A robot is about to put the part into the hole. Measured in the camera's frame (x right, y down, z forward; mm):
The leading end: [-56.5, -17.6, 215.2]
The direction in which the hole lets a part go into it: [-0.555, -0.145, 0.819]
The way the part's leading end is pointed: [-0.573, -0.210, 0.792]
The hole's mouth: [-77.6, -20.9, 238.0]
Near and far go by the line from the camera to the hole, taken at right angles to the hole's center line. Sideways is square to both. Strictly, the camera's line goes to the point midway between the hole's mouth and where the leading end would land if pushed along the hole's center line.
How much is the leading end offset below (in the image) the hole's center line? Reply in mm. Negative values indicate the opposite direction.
-2.0
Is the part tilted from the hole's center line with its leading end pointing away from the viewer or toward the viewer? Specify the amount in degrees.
Toward, 2 degrees
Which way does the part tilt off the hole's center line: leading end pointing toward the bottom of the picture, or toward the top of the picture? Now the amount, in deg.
Up, 3 degrees
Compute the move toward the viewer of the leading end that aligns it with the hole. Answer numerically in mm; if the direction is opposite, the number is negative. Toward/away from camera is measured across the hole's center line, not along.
4.4
